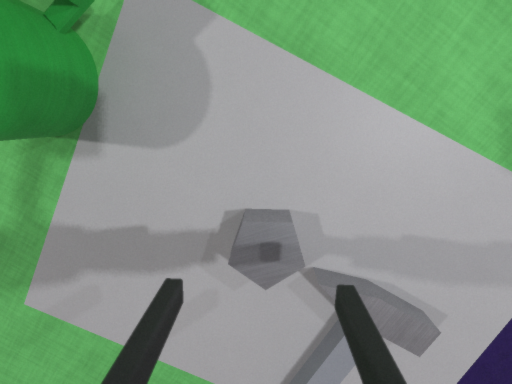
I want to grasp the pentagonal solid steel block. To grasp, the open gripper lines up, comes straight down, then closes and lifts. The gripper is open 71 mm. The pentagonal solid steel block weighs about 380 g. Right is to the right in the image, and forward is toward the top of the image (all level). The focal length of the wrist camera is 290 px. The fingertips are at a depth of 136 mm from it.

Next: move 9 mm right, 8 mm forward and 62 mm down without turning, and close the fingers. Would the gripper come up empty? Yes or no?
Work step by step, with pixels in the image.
Open fingertips: (221, 226) and (328, 229)
Their height above the table: 21 mm
Way in: clear.
The fingers overlap it by 7 mm from their tips.
Width at the pads: 39 mm
Once gripped, the pads press on it about 20° from head-on.
Weight: about 380 g
Center of mass: (266, 244), 17 mm horizontally from the middle of where it's gripped
The pads can hold that.
Answer: No

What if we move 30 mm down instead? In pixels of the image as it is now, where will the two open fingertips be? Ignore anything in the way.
(198, 259) and (323, 264)

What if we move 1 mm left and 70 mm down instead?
(209, 233) and (310, 236)

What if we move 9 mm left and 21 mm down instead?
(178, 267) and (309, 272)

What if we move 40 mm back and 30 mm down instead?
(201, 319) and (318, 324)

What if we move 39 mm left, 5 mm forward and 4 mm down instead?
(105, 274) and (251, 279)

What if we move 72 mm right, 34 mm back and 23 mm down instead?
(322, 321) and (449, 327)

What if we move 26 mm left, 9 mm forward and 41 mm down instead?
(158, 236) and (276, 240)
